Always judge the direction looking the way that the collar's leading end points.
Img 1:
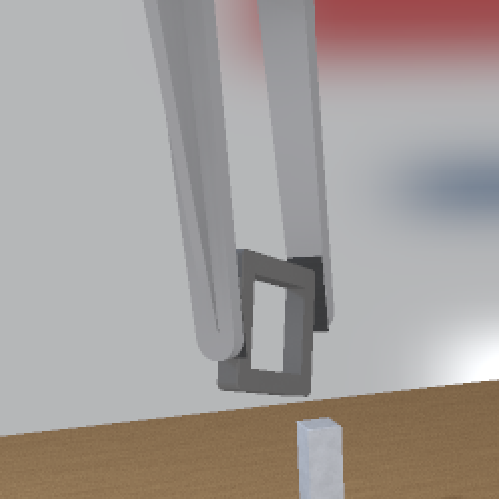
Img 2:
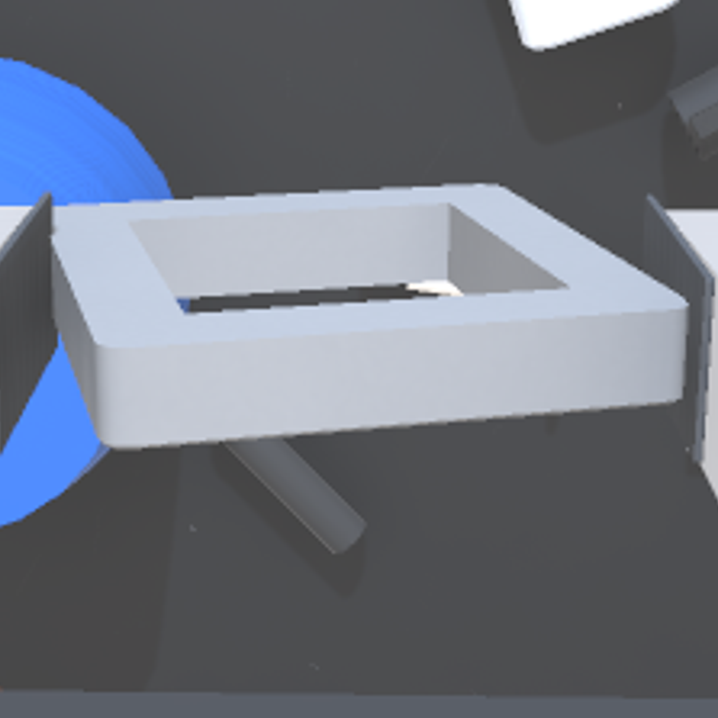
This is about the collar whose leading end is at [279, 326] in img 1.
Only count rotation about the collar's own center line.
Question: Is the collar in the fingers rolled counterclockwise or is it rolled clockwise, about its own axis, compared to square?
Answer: counterclockwise
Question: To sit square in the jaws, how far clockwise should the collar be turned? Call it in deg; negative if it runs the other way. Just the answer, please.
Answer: 15
